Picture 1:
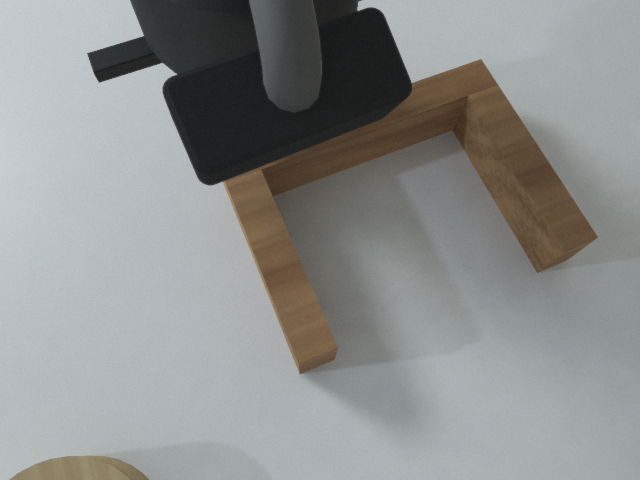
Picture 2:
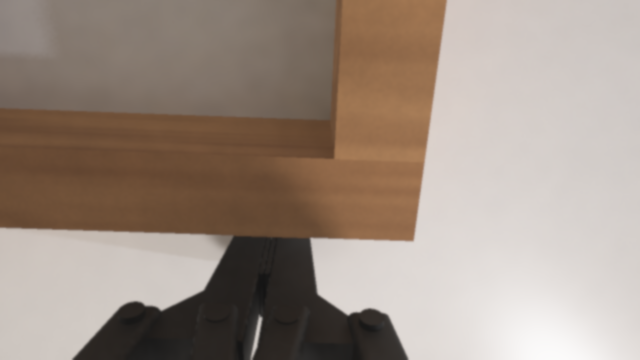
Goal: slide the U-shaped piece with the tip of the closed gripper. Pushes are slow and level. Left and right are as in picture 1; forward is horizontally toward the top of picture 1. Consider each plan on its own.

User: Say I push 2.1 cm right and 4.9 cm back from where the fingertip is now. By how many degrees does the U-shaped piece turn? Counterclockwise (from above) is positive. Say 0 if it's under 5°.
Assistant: 20

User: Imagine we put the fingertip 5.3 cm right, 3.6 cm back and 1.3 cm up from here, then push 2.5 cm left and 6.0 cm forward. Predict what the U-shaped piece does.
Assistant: It slides along with almost no turn.

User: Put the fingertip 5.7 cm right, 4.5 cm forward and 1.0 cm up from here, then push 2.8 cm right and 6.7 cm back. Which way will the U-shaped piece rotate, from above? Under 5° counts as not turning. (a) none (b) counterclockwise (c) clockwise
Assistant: c
